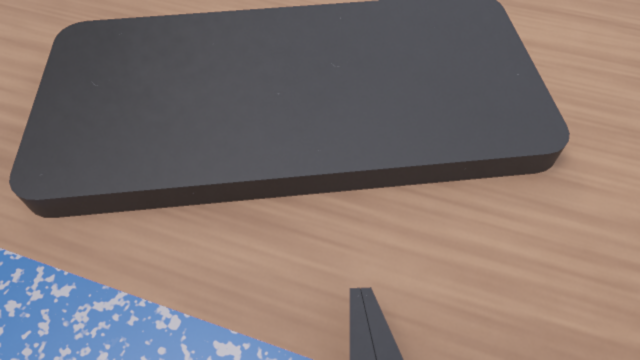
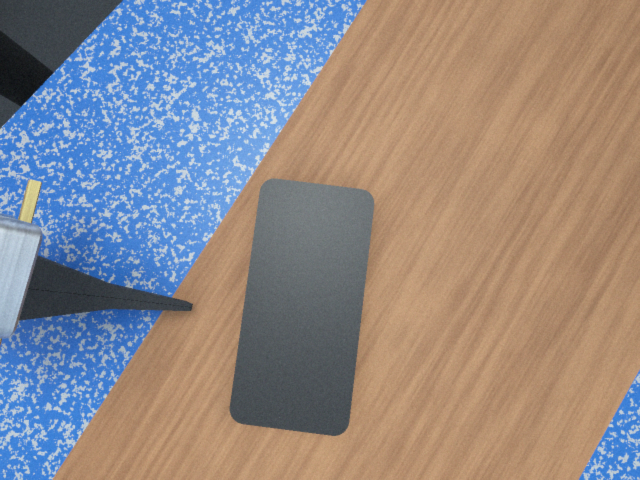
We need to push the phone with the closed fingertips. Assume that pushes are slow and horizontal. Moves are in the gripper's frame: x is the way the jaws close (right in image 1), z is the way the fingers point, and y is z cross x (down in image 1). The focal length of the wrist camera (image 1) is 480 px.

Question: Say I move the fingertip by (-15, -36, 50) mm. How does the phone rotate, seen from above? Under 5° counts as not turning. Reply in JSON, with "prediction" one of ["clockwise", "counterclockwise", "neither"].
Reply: {"prediction": "neither"}

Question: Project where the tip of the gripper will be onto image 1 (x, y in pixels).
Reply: (292, 109)
